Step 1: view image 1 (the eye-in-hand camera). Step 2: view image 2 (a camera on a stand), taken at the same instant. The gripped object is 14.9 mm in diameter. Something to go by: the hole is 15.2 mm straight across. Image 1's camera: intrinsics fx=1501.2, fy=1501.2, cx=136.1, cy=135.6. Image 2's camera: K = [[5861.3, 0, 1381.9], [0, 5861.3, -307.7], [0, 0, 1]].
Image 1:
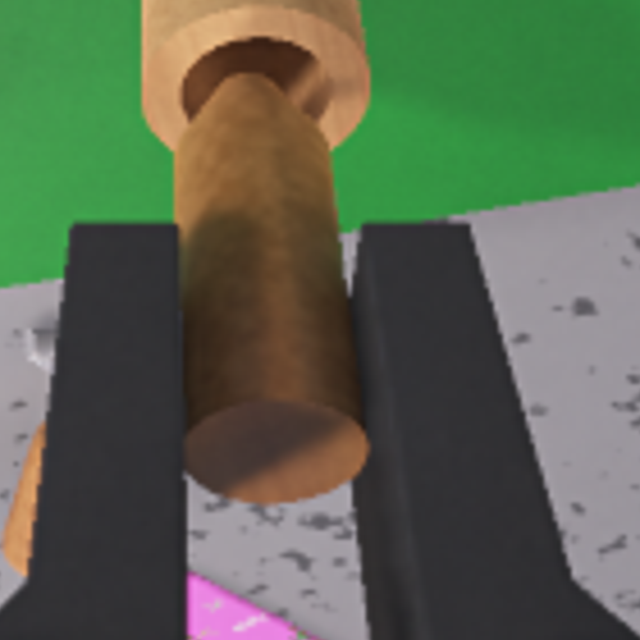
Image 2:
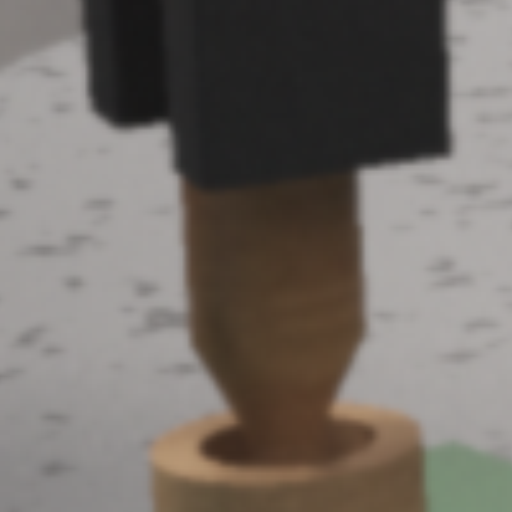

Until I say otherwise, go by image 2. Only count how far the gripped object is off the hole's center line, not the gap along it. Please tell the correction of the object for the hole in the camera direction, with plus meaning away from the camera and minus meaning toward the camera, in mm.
-1 mm
